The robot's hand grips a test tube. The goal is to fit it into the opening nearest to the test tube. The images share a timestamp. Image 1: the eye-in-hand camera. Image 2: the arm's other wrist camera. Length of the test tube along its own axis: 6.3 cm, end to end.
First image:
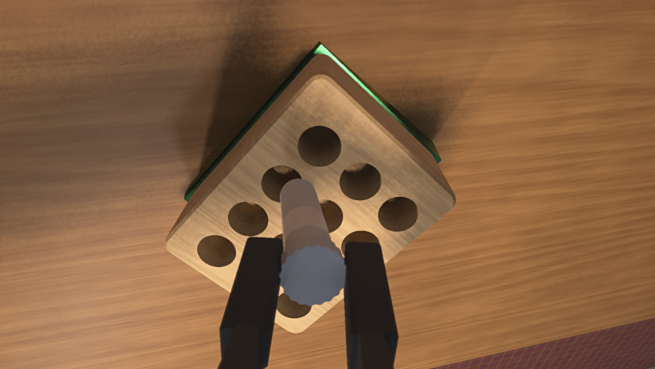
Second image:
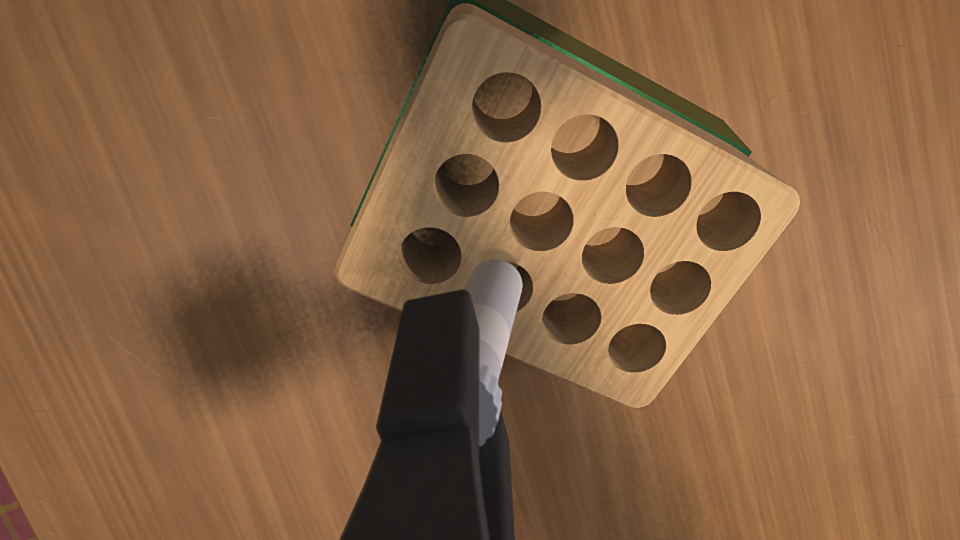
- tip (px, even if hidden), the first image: [298, 195]
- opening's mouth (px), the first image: [282, 184]
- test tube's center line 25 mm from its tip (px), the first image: [302, 219]
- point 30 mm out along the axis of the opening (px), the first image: [274, 221]
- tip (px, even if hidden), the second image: [496, 282]
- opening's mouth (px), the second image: [502, 288]
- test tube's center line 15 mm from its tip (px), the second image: [488, 304]
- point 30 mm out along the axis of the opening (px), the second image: [507, 344]
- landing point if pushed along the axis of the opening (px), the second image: [495, 267]
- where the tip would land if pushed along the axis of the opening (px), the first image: [299, 184]
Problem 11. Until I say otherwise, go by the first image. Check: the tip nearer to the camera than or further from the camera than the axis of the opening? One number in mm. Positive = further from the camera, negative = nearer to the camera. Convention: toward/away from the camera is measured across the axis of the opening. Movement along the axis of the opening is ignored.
-1.7
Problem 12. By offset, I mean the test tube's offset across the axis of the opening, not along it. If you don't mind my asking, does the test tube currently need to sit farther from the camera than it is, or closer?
farther
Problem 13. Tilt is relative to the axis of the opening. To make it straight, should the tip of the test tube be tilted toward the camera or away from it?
The tip should be tilted 9.3° toward the camera.
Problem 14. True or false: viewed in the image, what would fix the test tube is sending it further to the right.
False
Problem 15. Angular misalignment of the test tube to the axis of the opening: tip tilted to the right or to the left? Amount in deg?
5.9° left
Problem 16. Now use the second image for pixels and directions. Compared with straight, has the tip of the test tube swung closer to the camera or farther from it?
farther
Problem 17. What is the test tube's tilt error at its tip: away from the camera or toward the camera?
The tip is off by 5.9° away from the camera.
